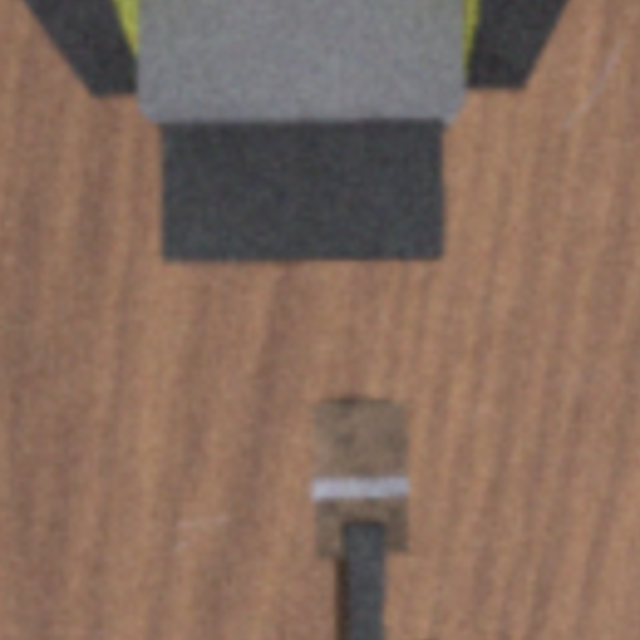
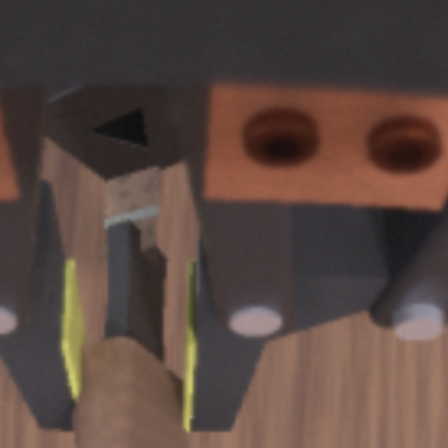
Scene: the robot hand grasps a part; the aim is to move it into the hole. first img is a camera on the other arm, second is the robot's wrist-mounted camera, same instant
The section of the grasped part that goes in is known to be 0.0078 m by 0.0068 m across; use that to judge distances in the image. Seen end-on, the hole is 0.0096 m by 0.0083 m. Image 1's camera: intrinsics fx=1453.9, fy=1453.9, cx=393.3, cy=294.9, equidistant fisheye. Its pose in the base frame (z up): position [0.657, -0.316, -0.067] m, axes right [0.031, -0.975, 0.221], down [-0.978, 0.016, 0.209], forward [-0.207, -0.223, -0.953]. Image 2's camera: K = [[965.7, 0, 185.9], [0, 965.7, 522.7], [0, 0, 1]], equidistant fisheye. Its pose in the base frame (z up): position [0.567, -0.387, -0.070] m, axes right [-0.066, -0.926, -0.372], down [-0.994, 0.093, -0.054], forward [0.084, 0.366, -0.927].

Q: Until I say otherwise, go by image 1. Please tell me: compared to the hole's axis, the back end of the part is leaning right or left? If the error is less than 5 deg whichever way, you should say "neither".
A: neither

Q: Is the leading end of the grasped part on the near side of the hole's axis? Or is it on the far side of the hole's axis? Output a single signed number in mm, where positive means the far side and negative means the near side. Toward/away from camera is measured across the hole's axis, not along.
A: -1

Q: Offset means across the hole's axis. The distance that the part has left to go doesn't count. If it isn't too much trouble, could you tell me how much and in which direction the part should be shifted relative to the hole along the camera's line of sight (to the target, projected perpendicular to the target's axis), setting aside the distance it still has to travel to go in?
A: 1 mm away from the camera

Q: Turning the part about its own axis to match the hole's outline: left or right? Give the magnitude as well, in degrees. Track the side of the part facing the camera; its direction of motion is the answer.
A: left, 8 deg

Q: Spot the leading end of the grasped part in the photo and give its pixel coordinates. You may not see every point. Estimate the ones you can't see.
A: (355, 400)

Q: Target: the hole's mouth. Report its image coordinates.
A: (307, 261)

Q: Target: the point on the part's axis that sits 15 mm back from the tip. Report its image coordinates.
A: (358, 577)

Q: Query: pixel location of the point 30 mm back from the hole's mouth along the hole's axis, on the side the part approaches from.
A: (313, 614)

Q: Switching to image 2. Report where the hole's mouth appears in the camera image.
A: (125, 129)

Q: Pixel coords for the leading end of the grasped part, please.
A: (140, 181)

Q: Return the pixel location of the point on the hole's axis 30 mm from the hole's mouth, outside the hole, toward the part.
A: (118, 312)

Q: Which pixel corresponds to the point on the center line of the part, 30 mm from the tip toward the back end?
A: (134, 384)

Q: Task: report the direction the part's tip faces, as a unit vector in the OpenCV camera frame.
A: [0.01, -0.97, 0.26]

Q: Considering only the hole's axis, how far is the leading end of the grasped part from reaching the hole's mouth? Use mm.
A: 11 mm

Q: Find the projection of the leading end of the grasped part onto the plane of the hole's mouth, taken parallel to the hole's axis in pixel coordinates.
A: (142, 116)

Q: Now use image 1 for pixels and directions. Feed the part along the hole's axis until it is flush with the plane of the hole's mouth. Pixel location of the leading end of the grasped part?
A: (354, 261)
